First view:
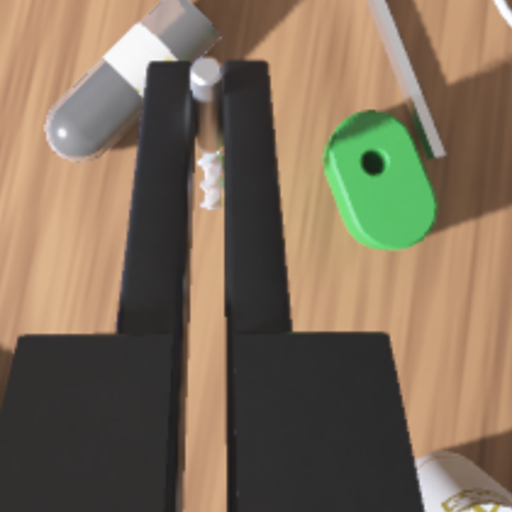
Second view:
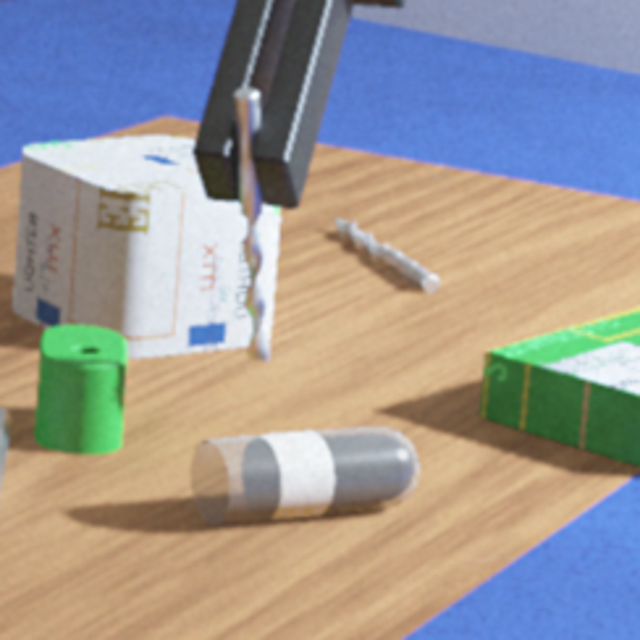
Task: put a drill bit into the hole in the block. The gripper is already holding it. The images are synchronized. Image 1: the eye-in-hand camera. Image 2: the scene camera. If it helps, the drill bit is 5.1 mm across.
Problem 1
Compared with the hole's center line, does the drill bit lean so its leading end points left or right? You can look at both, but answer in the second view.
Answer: Right

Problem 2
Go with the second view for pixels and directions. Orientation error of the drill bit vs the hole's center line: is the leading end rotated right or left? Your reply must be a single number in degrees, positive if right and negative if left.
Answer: 6

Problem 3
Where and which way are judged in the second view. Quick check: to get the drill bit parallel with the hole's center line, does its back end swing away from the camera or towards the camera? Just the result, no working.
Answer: Away

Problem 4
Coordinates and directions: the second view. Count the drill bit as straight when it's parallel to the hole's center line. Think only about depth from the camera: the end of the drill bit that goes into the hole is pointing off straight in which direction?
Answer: Away from the camera

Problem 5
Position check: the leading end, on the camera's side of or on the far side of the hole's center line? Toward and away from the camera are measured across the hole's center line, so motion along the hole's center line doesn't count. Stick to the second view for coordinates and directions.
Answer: Camera's side

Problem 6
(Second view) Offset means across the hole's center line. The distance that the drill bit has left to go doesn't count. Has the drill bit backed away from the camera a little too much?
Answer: No
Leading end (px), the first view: (212, 204)
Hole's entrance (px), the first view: (374, 162)
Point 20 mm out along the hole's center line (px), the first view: (388, 152)
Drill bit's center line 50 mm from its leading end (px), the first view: (208, 112)
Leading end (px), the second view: (258, 358)
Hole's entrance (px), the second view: (86, 349)
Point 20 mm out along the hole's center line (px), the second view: (91, 263)
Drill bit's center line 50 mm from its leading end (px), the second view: (249, 158)
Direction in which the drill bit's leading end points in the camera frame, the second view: [0.09, 0.91, 0.40]
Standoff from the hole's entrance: 0.0018 m
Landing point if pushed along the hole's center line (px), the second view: (257, 365)
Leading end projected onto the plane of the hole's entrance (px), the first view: (212, 205)
